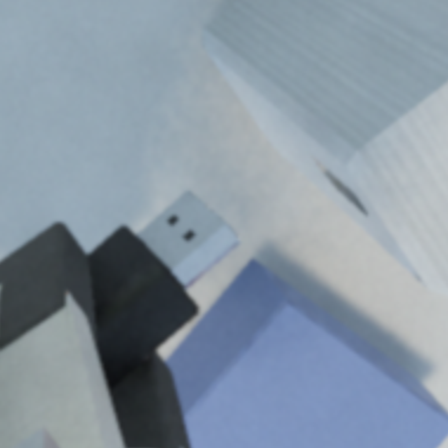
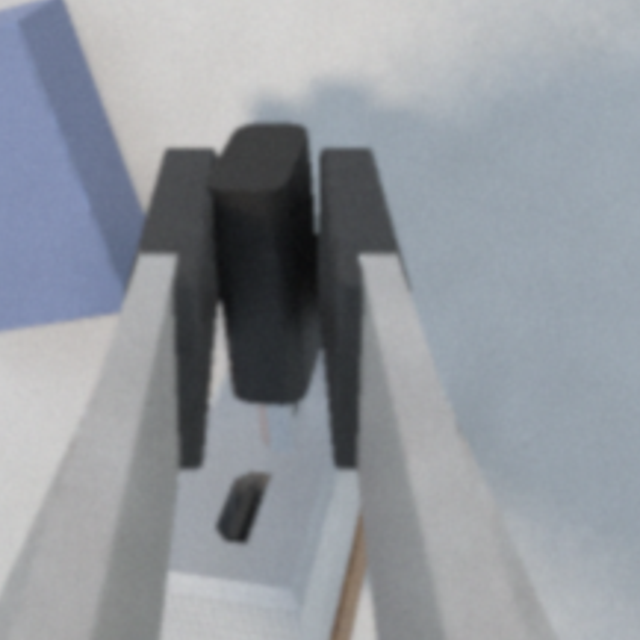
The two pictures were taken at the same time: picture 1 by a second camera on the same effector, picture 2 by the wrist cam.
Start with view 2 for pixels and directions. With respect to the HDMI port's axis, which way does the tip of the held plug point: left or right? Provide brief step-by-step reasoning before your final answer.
Tip at (286, 417)
30 mm back along its center line: (266, 223)
If it were straight, that would be at (277, 215)
The difference has a component of 11.9 px left
At about 8.28 px/mm, that's 11.9 / 8.28 = 1.4 mm
Its back end leans asin(1.4 / 30) = 3° that way, so its tip points right
Answer: right

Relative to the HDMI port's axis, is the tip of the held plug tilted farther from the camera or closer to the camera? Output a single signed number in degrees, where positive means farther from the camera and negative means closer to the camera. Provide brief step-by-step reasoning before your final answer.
Tip at (286, 417)
30 mm back along its center line: (266, 223)
If it were straight, that would be at (277, 215)
The difference has a component of 7.0 px closer to the camera
At about 3.65 px/mm, that's 7.0 / 3.65 = 1.9 mm
Its back end leans asin(1.9 / 30) = 4° that way, so its tip points farther from the camera
Answer: +4
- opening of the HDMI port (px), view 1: (342, 188)
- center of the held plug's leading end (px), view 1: (217, 217)
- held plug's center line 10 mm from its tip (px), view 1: (156, 270)
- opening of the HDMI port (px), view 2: (242, 505)
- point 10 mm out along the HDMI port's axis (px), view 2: (238, 447)
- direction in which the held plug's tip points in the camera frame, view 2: [0.09, 0.87, 0.49]
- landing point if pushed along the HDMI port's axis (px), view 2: (289, 501)
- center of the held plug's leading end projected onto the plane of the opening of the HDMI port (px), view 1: (311, 146)

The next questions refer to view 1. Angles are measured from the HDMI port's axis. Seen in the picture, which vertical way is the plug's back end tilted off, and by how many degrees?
Down, 3°
